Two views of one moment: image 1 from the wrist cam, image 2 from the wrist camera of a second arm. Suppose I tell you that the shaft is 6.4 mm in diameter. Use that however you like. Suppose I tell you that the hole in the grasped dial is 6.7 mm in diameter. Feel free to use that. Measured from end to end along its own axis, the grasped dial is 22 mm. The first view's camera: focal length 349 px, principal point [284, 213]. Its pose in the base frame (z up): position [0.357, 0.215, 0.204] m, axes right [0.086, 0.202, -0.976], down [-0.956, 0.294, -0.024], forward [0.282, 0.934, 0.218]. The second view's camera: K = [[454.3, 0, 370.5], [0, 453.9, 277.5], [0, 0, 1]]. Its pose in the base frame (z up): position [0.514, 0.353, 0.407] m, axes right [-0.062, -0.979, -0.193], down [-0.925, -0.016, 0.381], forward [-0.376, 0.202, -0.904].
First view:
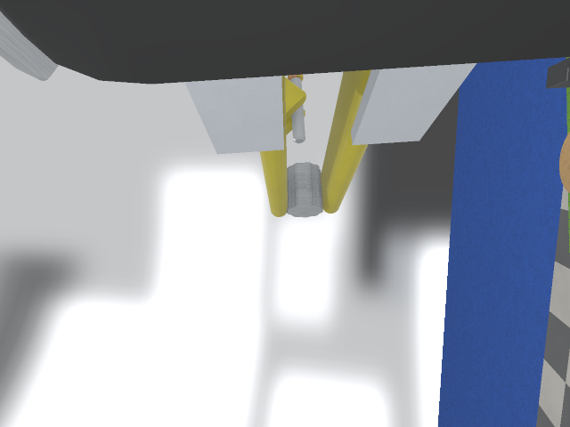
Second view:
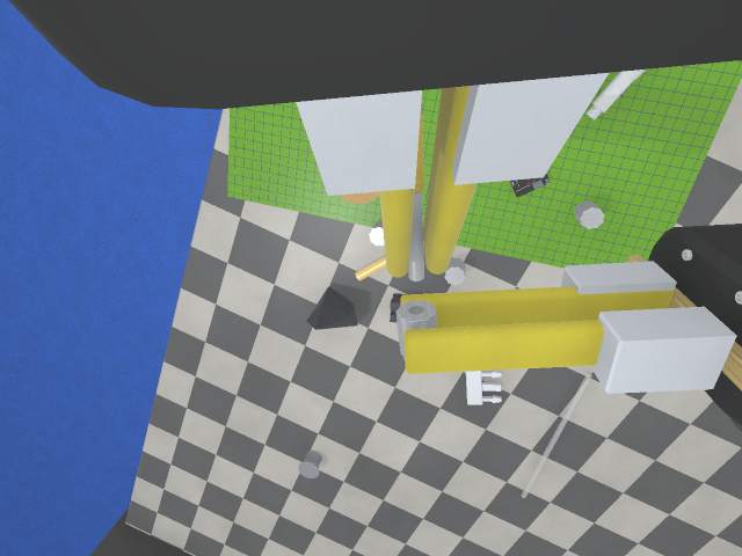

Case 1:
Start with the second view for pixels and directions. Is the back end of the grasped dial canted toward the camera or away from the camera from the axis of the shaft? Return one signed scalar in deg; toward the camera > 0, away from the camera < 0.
1
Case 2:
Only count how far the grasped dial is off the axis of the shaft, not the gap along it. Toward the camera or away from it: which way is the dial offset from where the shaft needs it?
Away
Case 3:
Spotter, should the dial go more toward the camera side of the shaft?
Yes
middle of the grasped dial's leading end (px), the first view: [303, 170]
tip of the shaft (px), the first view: [299, 141]
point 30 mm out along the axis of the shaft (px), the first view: [302, 196]
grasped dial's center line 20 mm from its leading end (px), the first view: [304, 207]
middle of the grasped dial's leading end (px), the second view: [416, 310]
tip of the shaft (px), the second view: [416, 279]
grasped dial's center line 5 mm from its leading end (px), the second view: [417, 319]
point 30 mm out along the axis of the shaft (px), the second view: [419, 338]
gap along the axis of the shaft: 15.8 mm
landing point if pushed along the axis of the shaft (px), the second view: [414, 277]
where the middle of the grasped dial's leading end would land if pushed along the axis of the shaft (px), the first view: [301, 141]
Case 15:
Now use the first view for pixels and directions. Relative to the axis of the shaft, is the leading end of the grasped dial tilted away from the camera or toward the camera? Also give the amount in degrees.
away, 2°
